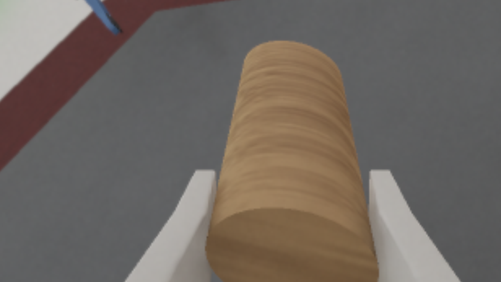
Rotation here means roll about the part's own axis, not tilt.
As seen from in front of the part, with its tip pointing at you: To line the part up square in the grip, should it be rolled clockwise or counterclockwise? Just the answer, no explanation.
clockwise

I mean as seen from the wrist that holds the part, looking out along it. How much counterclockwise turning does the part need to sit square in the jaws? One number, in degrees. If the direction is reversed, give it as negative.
16

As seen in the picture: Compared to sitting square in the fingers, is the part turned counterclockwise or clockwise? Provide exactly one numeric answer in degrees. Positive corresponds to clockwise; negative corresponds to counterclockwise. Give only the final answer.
16

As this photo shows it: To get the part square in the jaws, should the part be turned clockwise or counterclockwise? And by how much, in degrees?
16 deg counterclockwise
